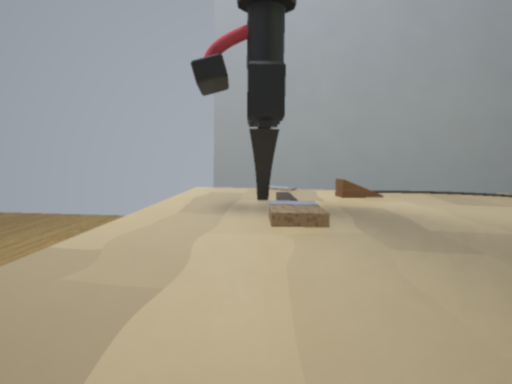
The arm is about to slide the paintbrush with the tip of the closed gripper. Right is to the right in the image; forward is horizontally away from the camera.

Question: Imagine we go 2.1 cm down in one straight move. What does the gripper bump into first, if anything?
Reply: The table
